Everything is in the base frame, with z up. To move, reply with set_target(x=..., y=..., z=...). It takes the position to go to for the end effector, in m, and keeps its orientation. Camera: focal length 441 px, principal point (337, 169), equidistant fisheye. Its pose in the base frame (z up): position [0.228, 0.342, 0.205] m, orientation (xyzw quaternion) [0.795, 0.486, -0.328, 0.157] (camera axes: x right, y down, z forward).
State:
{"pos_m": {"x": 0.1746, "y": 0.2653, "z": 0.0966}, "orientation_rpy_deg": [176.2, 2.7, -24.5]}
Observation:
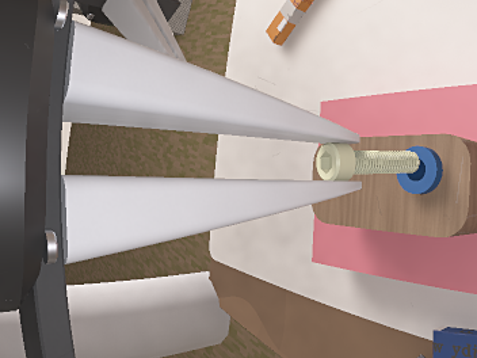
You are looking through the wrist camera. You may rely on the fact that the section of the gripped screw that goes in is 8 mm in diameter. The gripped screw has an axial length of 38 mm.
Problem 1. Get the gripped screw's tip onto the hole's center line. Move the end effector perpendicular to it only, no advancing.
set_target(x=0.1748, y=0.2611, z=0.0966)
